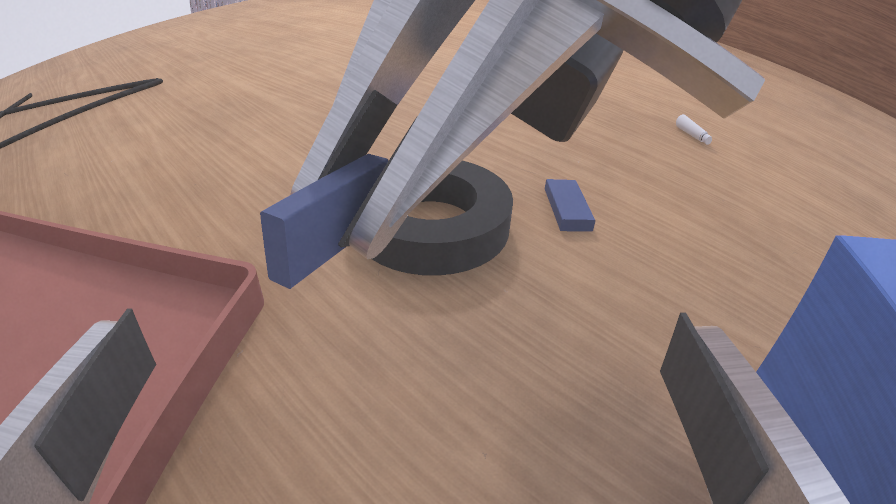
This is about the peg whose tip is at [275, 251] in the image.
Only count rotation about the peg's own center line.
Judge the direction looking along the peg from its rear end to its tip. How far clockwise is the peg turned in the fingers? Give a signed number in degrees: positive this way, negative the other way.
+19
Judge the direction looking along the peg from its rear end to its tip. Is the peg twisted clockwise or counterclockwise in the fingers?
Clockwise
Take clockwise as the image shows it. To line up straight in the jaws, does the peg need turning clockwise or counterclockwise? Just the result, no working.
Clockwise
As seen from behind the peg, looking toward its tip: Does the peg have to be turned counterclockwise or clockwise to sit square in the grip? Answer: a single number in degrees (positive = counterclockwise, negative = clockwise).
+19
